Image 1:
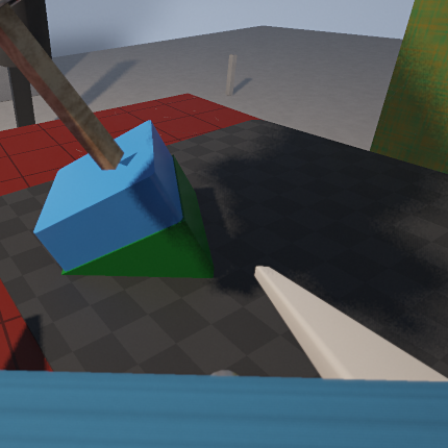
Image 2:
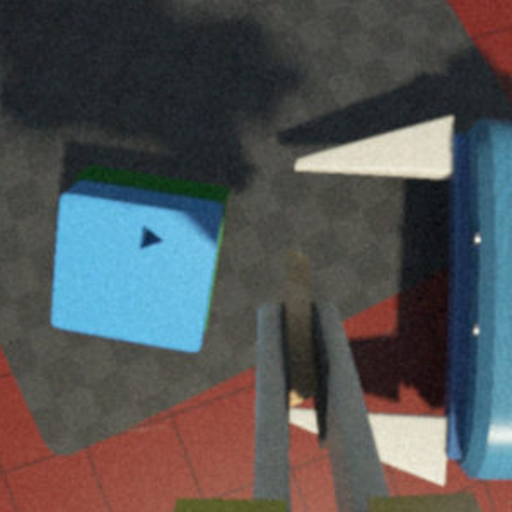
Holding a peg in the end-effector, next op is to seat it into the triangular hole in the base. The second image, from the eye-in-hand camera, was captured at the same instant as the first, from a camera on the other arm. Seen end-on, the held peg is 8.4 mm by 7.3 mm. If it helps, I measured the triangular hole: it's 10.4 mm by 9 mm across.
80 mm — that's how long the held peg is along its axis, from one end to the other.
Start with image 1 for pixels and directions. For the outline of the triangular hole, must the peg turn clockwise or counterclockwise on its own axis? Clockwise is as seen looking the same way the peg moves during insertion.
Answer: Clockwise

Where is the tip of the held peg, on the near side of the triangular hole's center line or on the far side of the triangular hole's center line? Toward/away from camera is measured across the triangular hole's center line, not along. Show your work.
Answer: Image 1: tip at (113, 164), triangular hole at (127, 160)
Image 2: tip at (293, 256), triangular hole at (148, 238)
Let g be the gap along the axis, d the offset away from image 1's camera, and s the offset to the right in image 1
s ≈ -4.6 mm
In image 1 it looks 1.1 mm out along the axis: 0.94 g + 0.34 d = 1.1
In image 2 it looks 46.1 mm across the axis (right is positive): -0.81 d - 0.59 s = 46.1
Solving: g = 20.5 mm, d = -53.6 mm
Answer: Near side

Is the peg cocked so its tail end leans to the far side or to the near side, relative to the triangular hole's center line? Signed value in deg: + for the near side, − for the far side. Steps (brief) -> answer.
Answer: If it were straight, the peg would be seen about 70° from end-on
It's seen about 72° from end-on
Its tail end leans 72 - 70 = 2° to the far side, so its tip points to the near side
Answer: -2

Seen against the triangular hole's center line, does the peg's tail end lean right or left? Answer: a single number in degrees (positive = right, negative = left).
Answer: -5

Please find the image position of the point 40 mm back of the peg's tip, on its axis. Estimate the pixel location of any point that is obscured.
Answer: (20, 48)

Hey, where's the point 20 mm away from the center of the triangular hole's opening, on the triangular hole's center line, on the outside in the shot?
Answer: (102, 121)

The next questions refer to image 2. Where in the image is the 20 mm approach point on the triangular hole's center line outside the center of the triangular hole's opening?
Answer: (139, 255)

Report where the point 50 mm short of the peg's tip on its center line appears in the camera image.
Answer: (296, 330)

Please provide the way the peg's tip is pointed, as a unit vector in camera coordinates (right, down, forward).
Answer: [0.04, -0.42, 0.91]

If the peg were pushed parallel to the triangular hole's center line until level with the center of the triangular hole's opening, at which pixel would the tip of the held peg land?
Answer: (291, 238)

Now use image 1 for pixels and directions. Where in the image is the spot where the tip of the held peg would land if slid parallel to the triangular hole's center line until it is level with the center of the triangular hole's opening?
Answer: (148, 217)

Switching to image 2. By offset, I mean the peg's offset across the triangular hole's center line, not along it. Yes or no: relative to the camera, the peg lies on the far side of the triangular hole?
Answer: No

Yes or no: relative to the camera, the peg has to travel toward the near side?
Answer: No
